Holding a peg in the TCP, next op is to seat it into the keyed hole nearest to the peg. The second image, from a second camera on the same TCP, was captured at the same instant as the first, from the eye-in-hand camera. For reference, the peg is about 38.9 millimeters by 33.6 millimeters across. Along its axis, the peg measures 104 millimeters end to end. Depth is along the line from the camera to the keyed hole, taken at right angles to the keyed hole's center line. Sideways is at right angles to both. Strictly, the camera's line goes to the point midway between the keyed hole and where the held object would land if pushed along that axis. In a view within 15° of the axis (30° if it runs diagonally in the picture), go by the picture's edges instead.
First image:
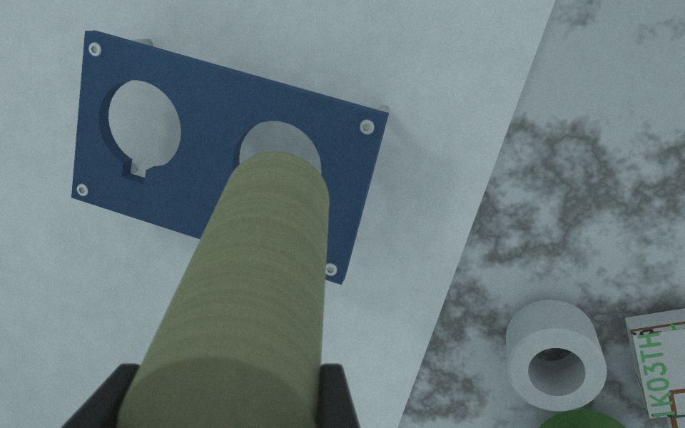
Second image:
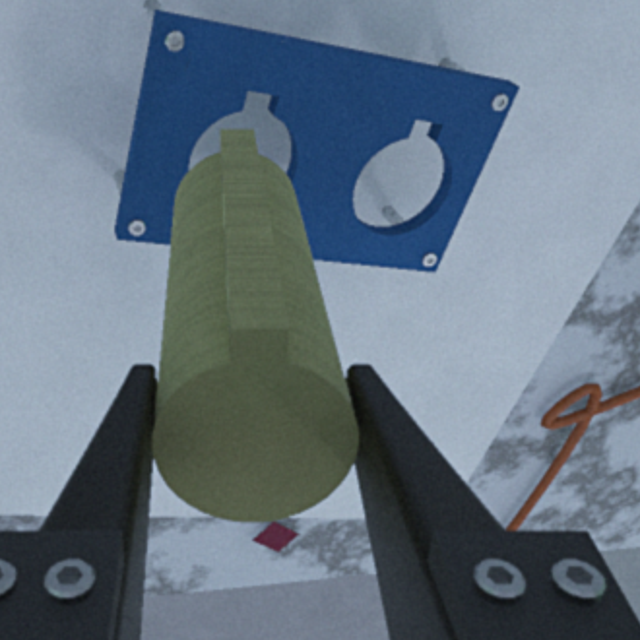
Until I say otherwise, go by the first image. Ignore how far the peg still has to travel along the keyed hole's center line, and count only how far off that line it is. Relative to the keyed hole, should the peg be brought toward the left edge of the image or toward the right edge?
It should be brought toward the left edge.
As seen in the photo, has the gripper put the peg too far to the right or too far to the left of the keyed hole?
It has put it too far to the right.
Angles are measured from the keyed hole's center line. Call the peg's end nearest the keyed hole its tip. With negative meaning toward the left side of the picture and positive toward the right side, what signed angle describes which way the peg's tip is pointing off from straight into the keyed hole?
-12.7°
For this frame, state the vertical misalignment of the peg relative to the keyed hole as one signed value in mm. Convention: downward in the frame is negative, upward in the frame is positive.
-3 mm
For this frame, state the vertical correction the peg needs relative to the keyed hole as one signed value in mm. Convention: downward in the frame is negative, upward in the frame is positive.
+3 mm
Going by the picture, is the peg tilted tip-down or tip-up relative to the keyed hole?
tip-up
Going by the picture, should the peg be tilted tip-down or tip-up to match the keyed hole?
tip-down
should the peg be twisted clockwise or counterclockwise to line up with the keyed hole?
clockwise
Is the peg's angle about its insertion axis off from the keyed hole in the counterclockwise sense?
Yes.
